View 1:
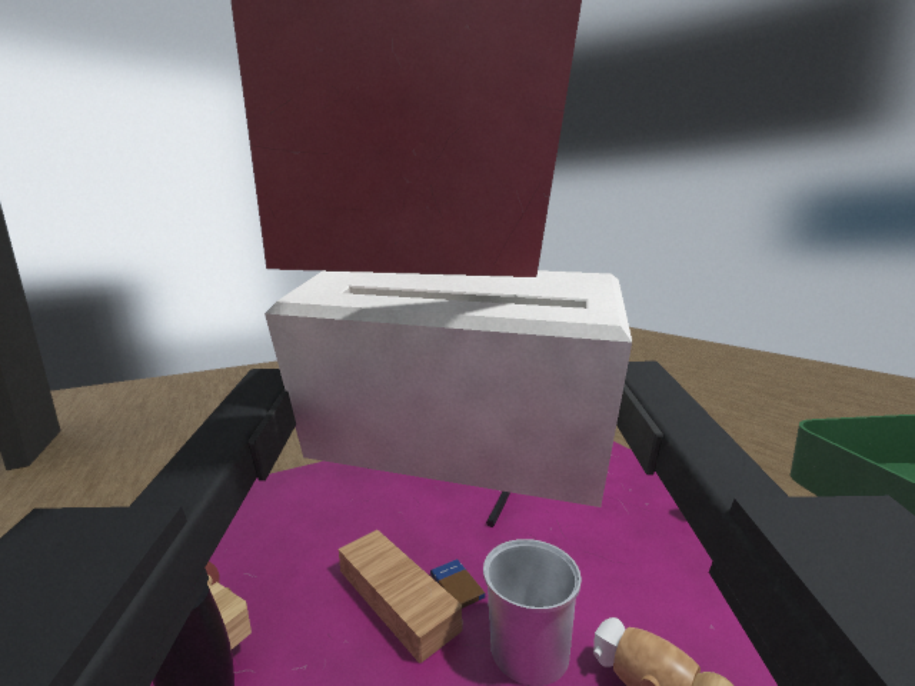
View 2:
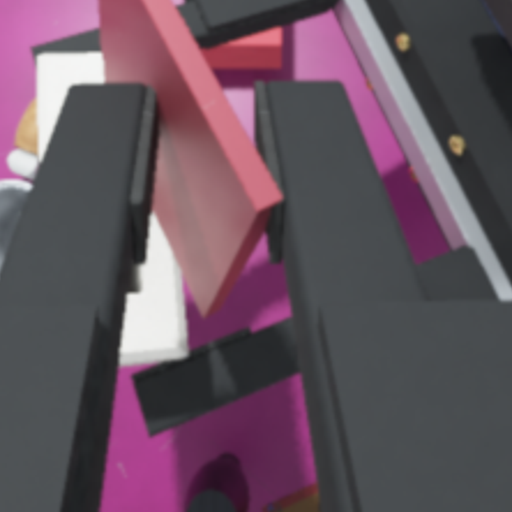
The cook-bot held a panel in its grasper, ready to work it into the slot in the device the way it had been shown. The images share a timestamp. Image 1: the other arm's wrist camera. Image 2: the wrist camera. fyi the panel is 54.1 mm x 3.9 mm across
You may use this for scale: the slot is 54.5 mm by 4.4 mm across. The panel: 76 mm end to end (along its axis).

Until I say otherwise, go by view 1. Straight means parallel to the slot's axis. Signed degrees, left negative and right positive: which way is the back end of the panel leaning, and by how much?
+6.1°
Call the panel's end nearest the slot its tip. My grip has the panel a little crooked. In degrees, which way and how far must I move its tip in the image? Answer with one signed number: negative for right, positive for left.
-6.1°
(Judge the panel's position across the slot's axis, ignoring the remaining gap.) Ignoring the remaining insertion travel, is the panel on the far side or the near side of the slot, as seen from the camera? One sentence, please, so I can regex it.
It is on the near side.
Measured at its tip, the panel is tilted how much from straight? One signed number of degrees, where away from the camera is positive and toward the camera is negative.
-1.7°
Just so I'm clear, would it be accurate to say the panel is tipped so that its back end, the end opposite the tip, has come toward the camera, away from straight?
No
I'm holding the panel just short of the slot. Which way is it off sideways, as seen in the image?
Left.
